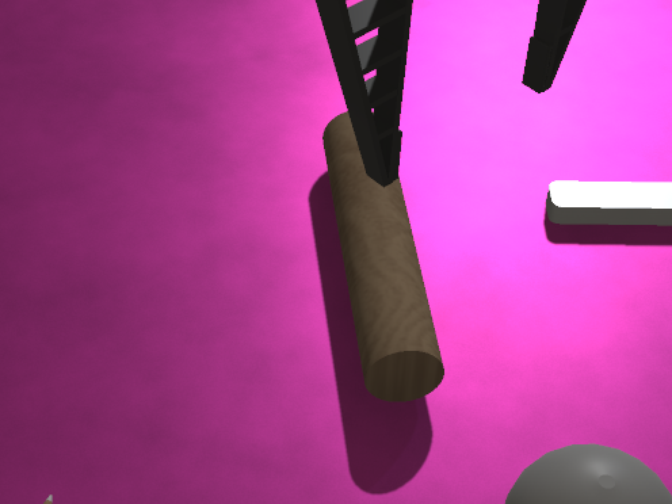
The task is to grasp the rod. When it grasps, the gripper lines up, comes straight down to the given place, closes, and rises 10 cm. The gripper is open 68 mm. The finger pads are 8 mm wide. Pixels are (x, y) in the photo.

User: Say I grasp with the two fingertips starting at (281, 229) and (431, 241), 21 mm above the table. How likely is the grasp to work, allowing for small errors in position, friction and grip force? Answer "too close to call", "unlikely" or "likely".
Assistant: too close to call
